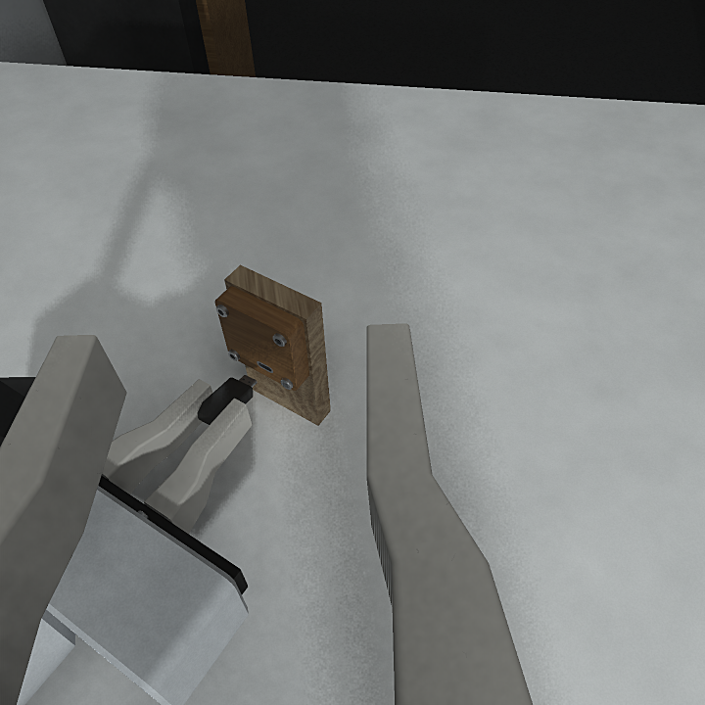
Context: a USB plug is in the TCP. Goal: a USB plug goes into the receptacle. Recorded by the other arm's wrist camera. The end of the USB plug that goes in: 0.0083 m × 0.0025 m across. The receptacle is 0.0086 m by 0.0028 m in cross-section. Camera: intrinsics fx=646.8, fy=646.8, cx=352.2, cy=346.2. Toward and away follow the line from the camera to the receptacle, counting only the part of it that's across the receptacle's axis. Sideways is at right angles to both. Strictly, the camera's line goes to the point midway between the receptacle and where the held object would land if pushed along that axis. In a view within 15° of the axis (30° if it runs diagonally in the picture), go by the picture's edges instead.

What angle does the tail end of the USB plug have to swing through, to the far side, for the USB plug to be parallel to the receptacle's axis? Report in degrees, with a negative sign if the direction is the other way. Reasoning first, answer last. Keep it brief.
Tip at (250, 378)
30 mm back along its center line: (211, 414)
If it were straight, that would be at (211, 421)
The difference has a component of 4.1 px to the near side
At about 0.7 px/mm, that's 4.1 / 0.7 = 5.9 mm
Its tail end leans asin(5.9 / 30) = 11° that way, so its tip points to the far side
Answer: +11
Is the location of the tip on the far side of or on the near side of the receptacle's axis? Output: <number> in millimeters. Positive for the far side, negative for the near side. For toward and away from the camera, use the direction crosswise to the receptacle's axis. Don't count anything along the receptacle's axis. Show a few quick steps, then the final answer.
Tip at (250, 378), receptacle at (265, 367)
Gap along the axis ≈ 11.3 mm
Pushed straight in, it lands at (264, 363)
Its miss has a component of 2.1 px to the near side
Scale that way ≈ 0.84 px/mm
Offset = 2.1 / 0.84 = 2.5 mm
Answer: -2.5
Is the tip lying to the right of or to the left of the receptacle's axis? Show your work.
Tip at (250, 378), receptacle at (265, 367)
Gap along the axis ≈ 11.3 mm
Pushed straight in, it lands at (264, 363)
Its miss has a component of 2.5 px left
Scale that way ≈ 1.95 px/mm
Offset = 2.5 / 1.95 = 1.3 mm
Answer: left
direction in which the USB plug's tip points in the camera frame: [0.50, -0.53, 0.68]
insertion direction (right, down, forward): [0.55, -0.65, 0.53]
